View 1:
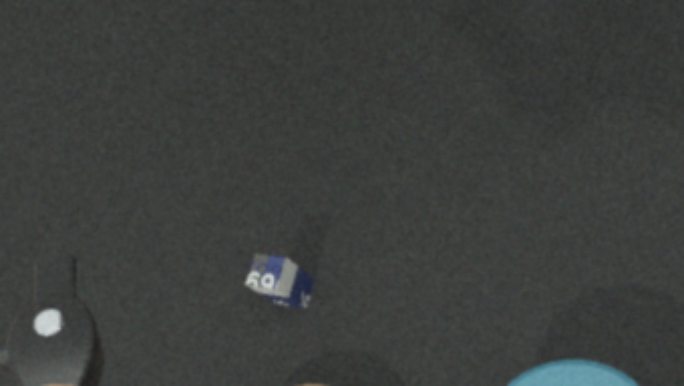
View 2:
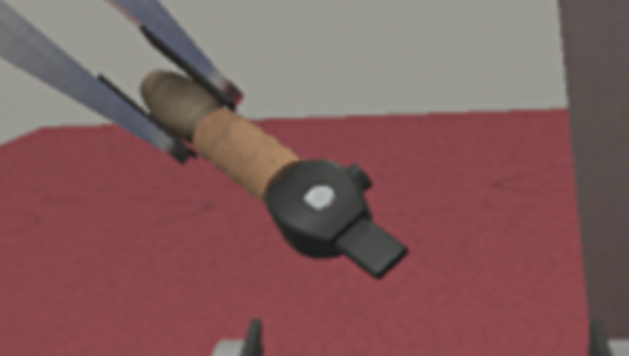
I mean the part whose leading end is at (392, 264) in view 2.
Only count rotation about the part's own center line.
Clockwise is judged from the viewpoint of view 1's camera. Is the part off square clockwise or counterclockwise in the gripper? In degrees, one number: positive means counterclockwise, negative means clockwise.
14

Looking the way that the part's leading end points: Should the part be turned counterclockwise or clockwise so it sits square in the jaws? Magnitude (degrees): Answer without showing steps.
clockwise, 14°

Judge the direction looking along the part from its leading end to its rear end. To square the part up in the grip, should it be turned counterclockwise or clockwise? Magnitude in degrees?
counterclockwise, 14°
